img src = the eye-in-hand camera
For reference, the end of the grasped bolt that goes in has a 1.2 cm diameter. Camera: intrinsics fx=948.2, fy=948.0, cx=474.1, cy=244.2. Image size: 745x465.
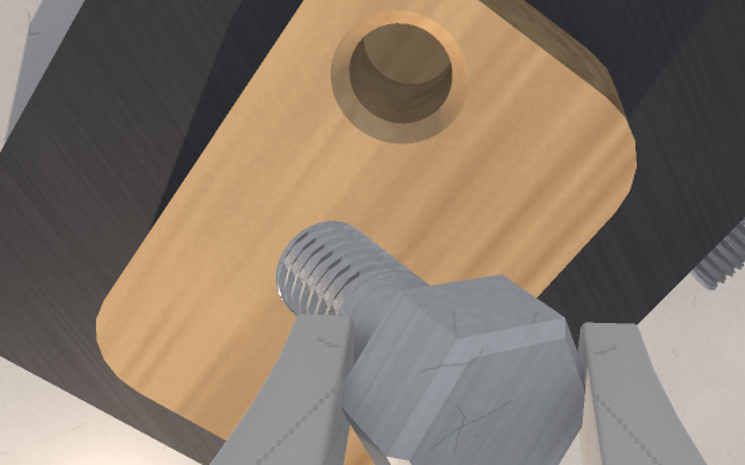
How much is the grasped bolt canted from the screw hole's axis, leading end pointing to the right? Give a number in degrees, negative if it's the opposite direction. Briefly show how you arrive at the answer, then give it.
Leading end at [323, 268]
30 mm back along its center line: [469, 399]
If it were straight, that would be at [268, 443]
The difference has a component of 182.2 px to the right
At about 11.61 px/mm, that's 182.2 / 11.61 = 15.7 mm
Its back end leans asin(15.7 / 30) = 32° that way, so its leading end points to the left
Answer: -32
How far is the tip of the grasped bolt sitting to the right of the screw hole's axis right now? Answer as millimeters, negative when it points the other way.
-2.4
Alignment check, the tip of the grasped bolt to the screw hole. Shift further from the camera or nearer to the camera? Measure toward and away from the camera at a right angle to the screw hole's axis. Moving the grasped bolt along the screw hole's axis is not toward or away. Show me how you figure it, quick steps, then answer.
Leading end at [323, 268], screw hole at [399, 79]
Gap along the axis ≈ 19.7 mm
Pushed straight in, it lands at [346, 193]
Its miss has a component of 124.5 px further from the camera
Scale that way ≈ 7.32 px/mm
Offset = 124.5 / 7.32 = 17.0 mm
Answer: Nearer
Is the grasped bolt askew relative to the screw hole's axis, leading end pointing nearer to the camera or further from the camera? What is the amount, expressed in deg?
13° further
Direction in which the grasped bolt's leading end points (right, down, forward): [-0.55, -0.37, 0.75]
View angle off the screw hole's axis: 19°
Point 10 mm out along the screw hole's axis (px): [392, 107]
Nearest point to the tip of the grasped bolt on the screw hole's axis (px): [384, 139]
